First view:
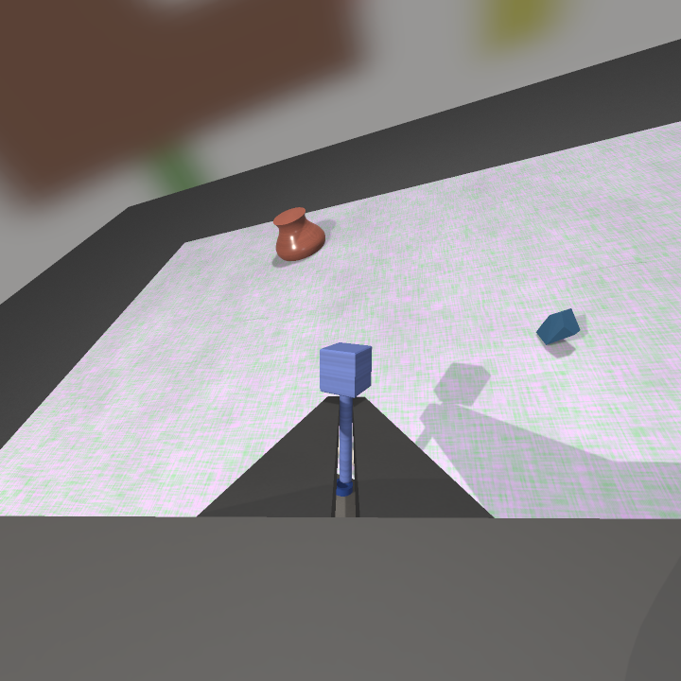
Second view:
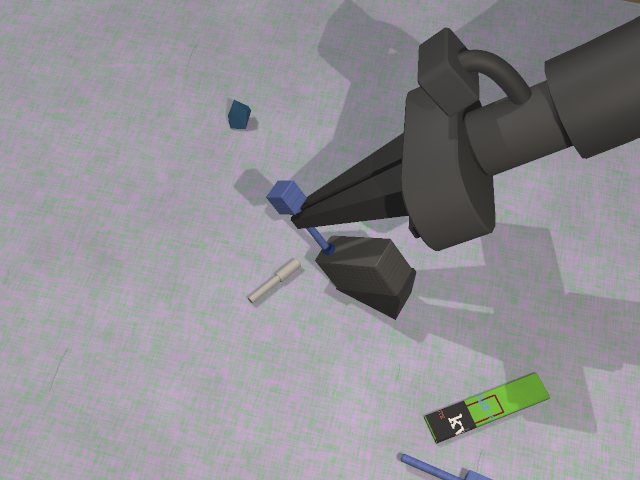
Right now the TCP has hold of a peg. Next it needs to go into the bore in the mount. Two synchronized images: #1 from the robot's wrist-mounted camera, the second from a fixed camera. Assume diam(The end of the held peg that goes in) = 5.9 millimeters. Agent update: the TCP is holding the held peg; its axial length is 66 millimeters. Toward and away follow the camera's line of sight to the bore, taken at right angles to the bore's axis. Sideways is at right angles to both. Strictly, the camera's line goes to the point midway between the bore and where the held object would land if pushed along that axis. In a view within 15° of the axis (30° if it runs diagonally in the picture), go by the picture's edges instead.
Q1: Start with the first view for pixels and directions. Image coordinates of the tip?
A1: [345, 480]
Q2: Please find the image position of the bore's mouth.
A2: [343, 483]
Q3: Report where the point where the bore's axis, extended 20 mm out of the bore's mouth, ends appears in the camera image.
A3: [343, 445]
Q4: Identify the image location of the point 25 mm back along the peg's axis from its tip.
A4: [345, 432]
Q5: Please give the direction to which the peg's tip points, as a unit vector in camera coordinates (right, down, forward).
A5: [-0.01, 0.98, 0.19]
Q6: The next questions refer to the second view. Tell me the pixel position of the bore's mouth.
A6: [328, 247]
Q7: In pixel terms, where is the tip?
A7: [325, 247]
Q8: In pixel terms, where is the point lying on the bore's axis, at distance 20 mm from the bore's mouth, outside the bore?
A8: [314, 230]
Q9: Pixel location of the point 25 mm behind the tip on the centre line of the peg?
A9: [308, 225]
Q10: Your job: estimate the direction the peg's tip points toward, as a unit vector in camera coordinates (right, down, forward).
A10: [0.52, 0.66, 0.55]
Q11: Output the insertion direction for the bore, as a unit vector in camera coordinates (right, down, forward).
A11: [0.52, 0.66, 0.55]
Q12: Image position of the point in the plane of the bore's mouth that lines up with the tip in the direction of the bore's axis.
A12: [326, 247]
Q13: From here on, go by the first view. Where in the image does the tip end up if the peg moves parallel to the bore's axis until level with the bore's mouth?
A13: [345, 481]
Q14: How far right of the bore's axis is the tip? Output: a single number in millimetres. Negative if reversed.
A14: 1
